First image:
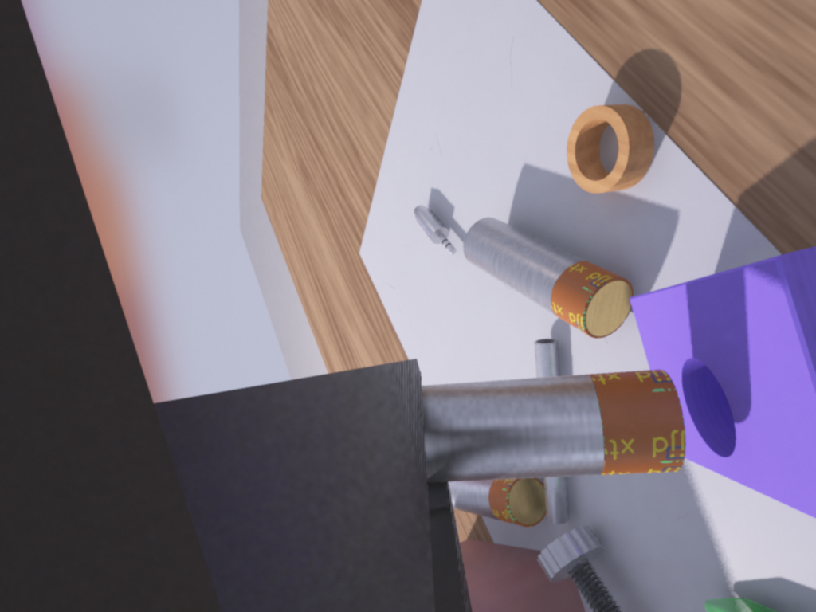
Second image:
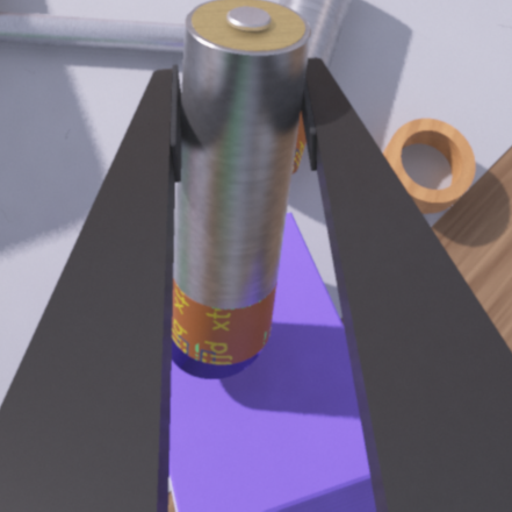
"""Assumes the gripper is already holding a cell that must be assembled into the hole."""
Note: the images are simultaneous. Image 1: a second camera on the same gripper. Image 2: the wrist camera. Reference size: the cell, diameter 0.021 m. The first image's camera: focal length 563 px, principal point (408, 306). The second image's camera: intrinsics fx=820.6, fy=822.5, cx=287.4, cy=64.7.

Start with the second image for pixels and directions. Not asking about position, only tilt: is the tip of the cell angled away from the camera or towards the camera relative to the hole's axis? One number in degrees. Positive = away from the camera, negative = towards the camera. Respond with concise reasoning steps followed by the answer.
If it were straight, the cell would be seen about 37° from end-on
It's seen about 43° from end-on
Its tail end leans 43 - 37 = 6° away from the camera, so its tip points towards the camera
=> -6
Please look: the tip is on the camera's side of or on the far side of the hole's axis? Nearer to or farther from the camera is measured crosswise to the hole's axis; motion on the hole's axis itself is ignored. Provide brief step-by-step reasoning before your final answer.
The second image: tip at (220, 325), hole at (216, 334)
The first image: tip at (669, 419), hole at (706, 406)
Let g be the gap along the axis, d the offset away from the second image's camera, and s the offset to the right in the second image
s ≈ 1.2 mm
In the second image it looks 1.7 mm out along the axis: 0.59 g + 0.81 d = 1.7
In the first image it looks 7.6 mm out along the axis: 0.93 g + 0.35 d - 0.12 s = 7.6
Solving: g = 10.4 mm, d = -5.5 mm
=> Camera's side
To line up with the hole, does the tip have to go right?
No
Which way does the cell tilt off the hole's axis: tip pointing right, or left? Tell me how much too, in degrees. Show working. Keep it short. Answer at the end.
Tip at (220, 325)
50 mm back along its center line: (239, 123)
If it were straight, that would be at (198, 143)
The difference has a component of 43.3 px right
At about 5.75 px/mm, that's 43.3 / 5.75 = 7.5 mm
Its tail end leans asin(7.5 / 50) = 9° that way, so its tip points left
=> 9° left
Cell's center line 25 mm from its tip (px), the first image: (547, 426)
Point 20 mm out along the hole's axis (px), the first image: (616, 428)
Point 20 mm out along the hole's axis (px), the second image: (208, 274)
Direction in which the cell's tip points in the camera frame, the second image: [-0.11, 0.87, 0.48]
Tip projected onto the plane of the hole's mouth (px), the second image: (224, 355)
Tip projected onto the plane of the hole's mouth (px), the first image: (718, 407)
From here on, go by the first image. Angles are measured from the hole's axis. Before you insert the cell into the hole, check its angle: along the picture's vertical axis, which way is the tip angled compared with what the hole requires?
Down
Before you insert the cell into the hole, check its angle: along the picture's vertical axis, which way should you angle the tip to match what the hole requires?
Up
